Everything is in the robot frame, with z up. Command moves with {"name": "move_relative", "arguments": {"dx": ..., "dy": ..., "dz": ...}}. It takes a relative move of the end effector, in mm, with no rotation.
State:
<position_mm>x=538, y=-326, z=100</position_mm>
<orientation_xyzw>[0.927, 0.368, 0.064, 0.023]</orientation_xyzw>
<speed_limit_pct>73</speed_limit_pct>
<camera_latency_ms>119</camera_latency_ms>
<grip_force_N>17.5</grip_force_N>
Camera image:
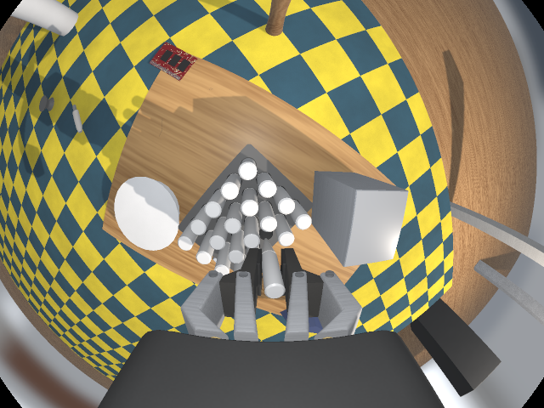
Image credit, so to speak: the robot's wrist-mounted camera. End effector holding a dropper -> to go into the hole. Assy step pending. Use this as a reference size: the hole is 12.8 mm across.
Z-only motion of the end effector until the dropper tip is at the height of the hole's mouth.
{"name": "move_relative", "arguments": {"dx": 0, "dy": 0, "dz": -11}}
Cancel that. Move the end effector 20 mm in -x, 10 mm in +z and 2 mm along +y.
{"name": "move_relative", "arguments": {"dx": -20, "dy": 2, "dz": 10}}
